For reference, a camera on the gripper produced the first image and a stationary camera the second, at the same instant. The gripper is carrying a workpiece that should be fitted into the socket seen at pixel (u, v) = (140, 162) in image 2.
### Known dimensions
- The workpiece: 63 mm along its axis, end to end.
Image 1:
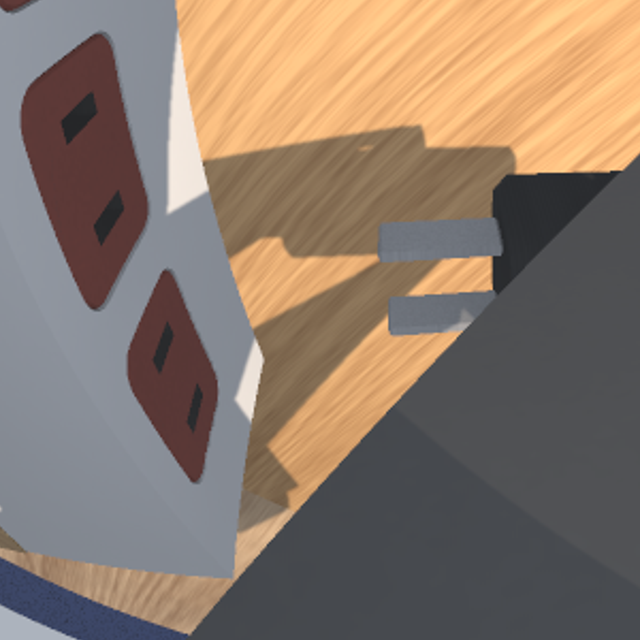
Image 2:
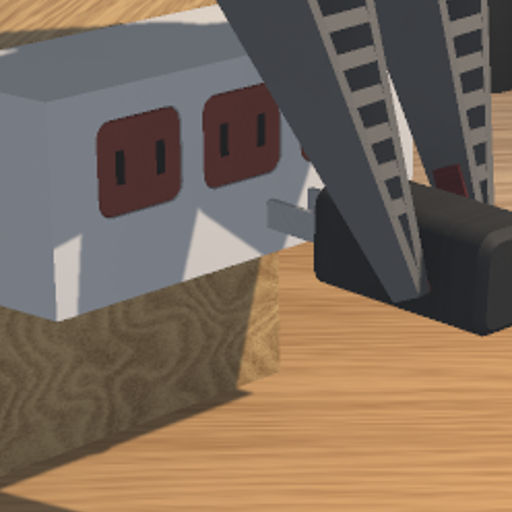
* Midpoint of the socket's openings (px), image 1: (179, 379)
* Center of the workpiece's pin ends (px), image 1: (383, 281)
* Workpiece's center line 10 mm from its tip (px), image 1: (456, 276)
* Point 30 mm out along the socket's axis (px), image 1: (370, 376)
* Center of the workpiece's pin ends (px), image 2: (288, 206)
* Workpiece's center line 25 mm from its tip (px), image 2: (374, 234)
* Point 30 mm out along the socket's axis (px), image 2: (241, 185)
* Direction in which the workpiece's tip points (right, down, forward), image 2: [-0.76, -0.34, 0.55]
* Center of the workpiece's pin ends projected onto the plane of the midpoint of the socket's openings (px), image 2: (177, 180)
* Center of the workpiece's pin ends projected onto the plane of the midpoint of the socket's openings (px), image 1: (164, 287)

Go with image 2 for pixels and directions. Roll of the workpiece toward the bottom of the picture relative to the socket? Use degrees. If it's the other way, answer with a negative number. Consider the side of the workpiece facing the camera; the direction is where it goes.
0

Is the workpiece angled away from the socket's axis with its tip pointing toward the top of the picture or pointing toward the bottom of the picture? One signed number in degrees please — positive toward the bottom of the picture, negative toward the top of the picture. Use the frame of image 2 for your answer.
-3

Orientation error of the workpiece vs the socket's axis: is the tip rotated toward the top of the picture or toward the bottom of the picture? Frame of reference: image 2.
Up

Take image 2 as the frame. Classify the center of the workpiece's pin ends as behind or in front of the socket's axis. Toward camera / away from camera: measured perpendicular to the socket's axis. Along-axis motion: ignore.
Behind

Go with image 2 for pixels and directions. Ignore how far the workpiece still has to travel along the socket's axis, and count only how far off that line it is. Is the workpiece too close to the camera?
No.

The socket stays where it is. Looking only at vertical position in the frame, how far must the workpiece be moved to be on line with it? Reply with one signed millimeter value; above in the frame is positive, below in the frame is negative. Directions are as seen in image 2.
+2 mm

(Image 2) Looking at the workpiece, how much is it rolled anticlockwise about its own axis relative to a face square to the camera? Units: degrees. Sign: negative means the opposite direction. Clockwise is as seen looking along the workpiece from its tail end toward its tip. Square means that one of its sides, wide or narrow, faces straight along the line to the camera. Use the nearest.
23
